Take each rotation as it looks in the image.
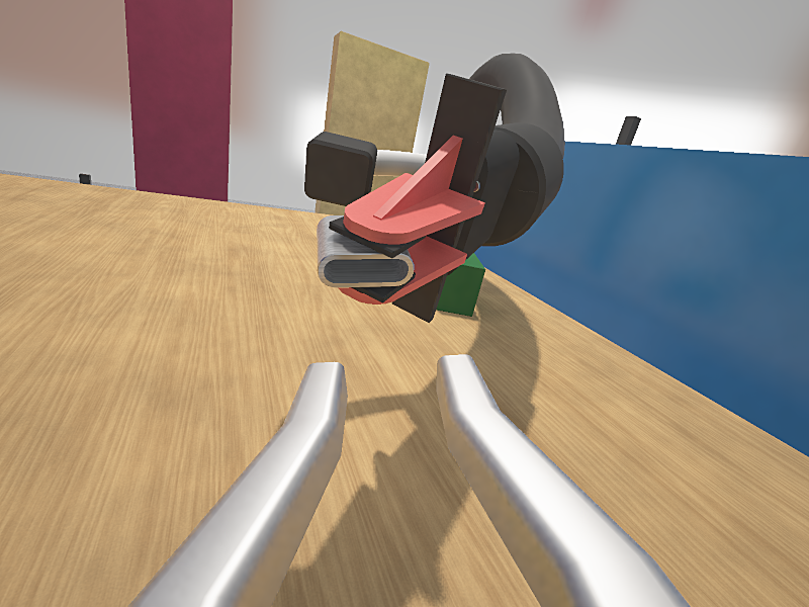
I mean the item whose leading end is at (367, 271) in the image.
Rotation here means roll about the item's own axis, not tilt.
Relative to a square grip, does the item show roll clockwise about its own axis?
No
